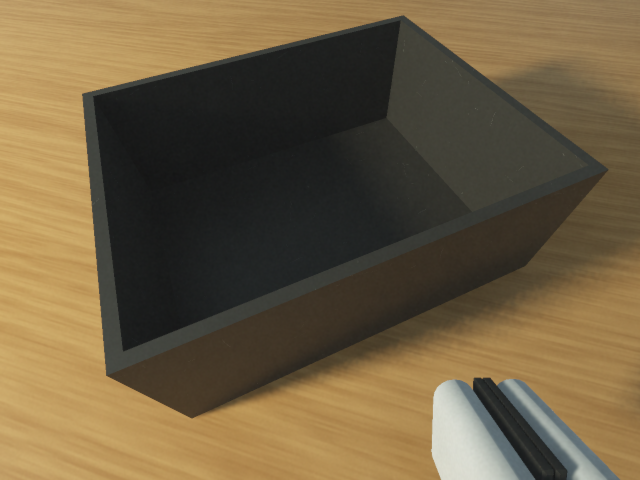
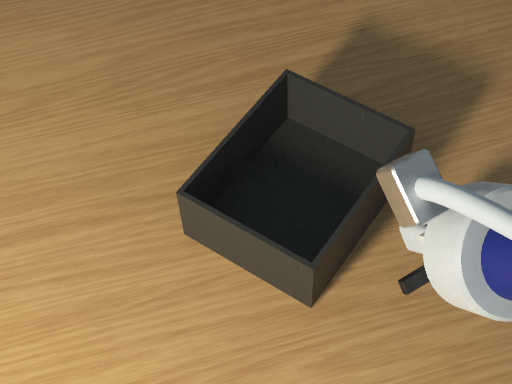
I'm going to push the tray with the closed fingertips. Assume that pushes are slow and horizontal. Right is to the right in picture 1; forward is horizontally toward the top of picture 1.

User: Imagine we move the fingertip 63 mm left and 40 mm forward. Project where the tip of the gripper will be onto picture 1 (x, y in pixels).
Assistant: [233, 274]

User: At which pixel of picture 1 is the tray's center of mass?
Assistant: [315, 196]

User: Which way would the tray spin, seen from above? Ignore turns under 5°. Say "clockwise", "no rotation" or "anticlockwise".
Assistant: clockwise

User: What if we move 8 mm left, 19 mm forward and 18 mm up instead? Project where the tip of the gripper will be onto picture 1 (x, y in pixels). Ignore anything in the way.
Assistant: [448, 314]

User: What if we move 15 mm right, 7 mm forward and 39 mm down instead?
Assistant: [479, 416]

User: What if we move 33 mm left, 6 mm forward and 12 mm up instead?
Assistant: [335, 380]
